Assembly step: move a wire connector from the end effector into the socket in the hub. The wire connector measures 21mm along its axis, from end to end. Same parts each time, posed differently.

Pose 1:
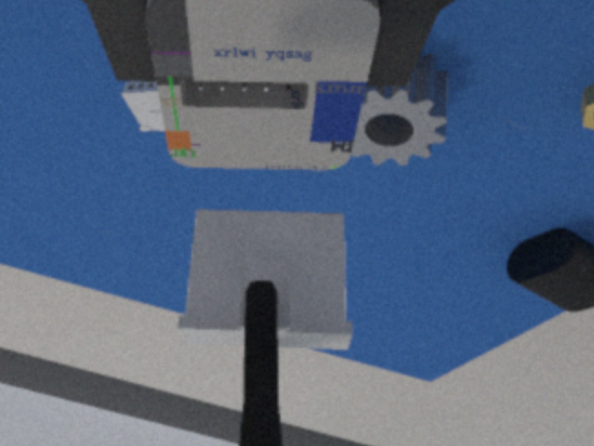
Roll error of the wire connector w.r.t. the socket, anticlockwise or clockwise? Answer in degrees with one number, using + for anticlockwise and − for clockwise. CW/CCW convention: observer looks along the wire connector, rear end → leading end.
+2

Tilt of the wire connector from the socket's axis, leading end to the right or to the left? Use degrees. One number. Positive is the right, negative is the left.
+2

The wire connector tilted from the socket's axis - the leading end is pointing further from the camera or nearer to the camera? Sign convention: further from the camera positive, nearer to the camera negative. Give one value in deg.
-4

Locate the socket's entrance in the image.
[244, 95]

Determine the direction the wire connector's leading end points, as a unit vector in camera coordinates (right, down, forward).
[0.05, -0.89, 0.45]

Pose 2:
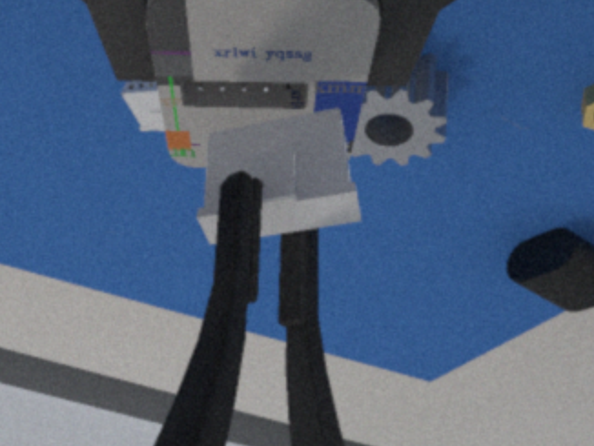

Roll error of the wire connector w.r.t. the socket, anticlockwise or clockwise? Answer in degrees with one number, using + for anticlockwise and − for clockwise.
+14

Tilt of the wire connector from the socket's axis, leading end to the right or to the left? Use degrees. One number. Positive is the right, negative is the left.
-1

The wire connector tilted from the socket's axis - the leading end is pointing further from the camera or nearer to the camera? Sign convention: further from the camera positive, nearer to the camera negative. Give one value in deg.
+7

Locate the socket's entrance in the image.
[244, 95]

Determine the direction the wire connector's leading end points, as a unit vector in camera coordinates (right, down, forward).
[-0.01, -0.79, 0.62]

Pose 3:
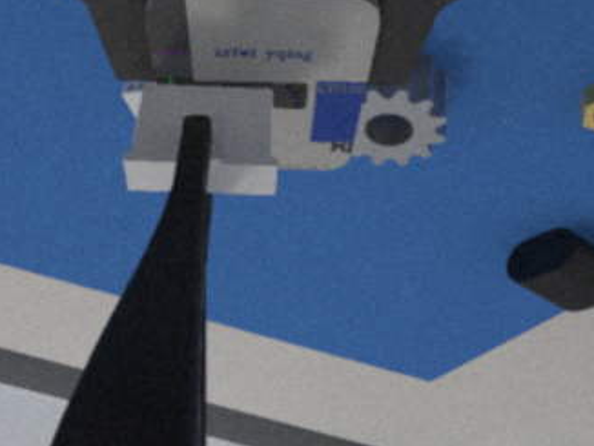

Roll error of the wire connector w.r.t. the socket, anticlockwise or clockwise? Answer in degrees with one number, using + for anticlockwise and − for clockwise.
-2

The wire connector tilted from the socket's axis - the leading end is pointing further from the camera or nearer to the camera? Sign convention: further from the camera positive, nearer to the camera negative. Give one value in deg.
+6

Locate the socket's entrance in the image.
[244, 95]

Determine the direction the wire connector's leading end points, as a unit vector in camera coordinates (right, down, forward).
[0.01, -0.79, 0.61]
